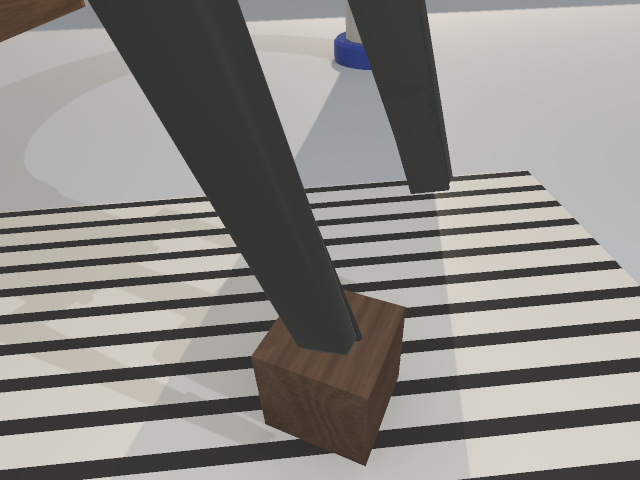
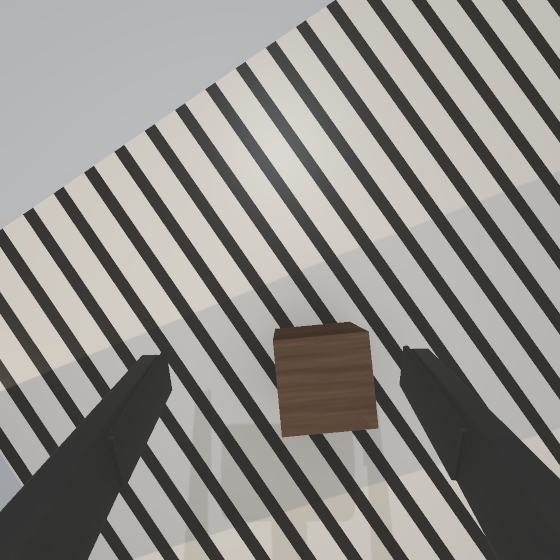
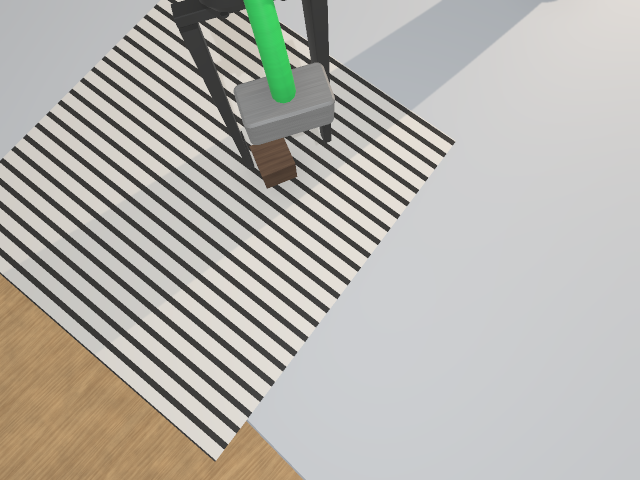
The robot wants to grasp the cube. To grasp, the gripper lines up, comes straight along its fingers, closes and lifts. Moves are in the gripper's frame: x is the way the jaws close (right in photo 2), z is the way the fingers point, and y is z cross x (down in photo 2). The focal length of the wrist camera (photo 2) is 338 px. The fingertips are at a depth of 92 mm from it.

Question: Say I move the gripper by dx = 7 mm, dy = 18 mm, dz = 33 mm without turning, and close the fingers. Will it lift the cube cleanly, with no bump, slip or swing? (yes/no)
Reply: yes

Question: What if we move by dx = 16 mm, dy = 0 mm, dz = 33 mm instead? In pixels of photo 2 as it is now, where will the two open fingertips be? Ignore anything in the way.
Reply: [240, 317] and [413, 313]

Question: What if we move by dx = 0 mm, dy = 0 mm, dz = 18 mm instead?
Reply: [187, 338] and [381, 333]

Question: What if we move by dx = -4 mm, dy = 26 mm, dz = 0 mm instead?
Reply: [166, 445] and [378, 440]

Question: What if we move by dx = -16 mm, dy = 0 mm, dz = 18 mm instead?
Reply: [137, 339] and [331, 334]

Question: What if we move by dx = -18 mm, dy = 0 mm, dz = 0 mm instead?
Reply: [105, 372] and [335, 367]

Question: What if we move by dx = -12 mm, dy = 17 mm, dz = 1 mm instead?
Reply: [135, 420] and [351, 415]

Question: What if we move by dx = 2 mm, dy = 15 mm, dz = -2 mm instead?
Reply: [182, 419] and [406, 414]

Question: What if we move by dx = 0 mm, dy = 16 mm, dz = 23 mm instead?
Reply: [195, 373] and [374, 369]
